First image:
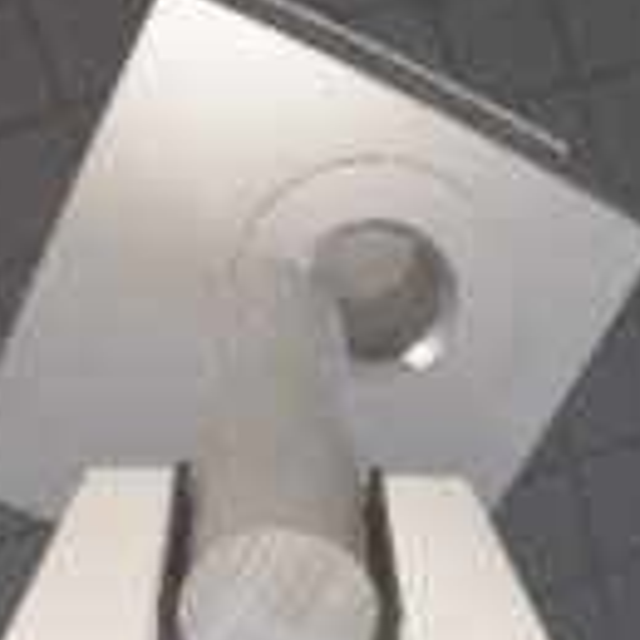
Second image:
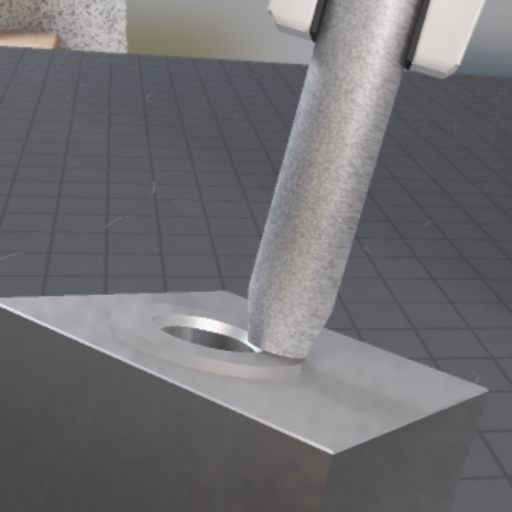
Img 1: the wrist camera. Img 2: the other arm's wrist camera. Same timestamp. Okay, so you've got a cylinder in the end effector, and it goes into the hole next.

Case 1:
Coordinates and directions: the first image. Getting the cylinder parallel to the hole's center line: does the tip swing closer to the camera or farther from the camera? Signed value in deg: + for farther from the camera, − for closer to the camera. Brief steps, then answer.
Tip at (275, 300)
50 mm back along its center line: (277, 532)
If it were straight, that would be at (291, 508)
The difference has a component of 21.5 px farther from the camera
At about 11.75 px/mm, that's 21.5 / 11.75 = 1.8 mm
Its rear end leans asin(1.8 / 50) = 2° that way, so its tip points closer to the camera
Answer: 2
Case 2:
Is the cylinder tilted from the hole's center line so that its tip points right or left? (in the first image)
right
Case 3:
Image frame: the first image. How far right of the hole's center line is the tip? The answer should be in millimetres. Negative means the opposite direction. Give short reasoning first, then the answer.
Tip at (275, 300), hole at (374, 301)
Gap along the axis ≈ 0.4 mm
Pushed straight in, it lands at (275, 299)
Its miss has a component of 96.5 px left
Scale that way ≈ 8.95 px/mm
Offset = 96.5 / 8.95 = 10.8 mm
Answer: -10.8
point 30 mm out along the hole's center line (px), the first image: (405, 404)
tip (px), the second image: (276, 348)
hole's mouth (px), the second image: (210, 332)
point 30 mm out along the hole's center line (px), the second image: (254, 147)
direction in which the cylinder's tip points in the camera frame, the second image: [-0.28, 0.94, 0.20]
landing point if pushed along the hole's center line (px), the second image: (276, 350)
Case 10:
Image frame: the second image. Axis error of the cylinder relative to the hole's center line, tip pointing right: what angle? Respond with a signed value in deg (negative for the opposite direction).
-1
